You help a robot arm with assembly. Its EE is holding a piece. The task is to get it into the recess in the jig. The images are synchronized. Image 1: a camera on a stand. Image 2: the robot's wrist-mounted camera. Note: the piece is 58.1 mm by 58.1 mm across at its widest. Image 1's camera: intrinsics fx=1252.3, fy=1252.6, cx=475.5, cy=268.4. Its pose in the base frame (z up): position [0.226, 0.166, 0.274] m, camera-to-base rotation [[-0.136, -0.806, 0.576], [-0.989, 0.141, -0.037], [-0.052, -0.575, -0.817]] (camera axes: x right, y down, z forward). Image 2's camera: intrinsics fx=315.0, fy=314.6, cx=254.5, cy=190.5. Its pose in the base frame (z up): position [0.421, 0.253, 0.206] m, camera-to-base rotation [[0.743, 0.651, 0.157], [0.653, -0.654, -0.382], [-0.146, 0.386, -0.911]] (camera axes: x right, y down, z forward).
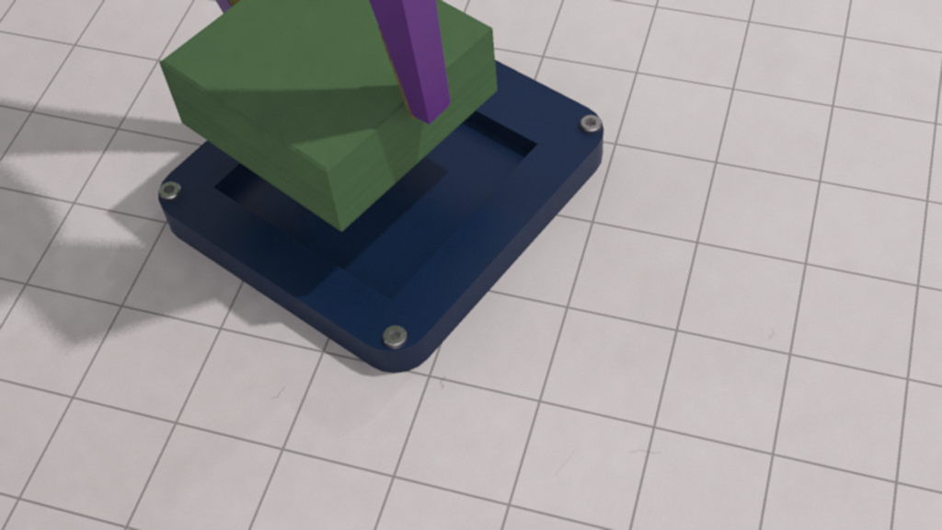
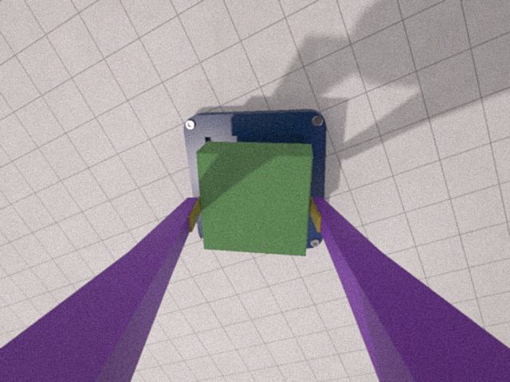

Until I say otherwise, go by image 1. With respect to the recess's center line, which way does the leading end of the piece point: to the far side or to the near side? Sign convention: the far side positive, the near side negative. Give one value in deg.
-1
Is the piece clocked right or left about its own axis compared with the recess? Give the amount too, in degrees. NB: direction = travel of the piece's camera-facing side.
left, 3°
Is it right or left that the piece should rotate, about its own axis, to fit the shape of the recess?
right
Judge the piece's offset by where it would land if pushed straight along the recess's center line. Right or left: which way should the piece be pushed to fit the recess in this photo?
It should be pushed to the right.
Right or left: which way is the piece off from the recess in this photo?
It's off to the left.
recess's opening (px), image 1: (376, 165)
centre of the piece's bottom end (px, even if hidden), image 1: (339, 108)
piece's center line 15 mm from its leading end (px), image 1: (330, 67)
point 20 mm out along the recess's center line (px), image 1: (367, 116)
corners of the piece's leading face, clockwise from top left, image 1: (186, 124), (337, 3), (493, 92), (342, 230)
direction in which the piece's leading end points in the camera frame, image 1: [0.07, 0.58, 0.81]
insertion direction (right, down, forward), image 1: [0.05, 0.57, 0.82]
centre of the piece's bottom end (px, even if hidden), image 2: (258, 190)
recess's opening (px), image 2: (255, 182)
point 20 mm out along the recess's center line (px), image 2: (251, 194)
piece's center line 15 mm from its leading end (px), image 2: (255, 200)
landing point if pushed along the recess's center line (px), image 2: (263, 176)
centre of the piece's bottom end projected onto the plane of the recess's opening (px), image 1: (351, 166)
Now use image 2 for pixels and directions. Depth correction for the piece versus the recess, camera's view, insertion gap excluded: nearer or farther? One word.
farther
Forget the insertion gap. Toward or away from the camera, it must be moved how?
Away from the camera
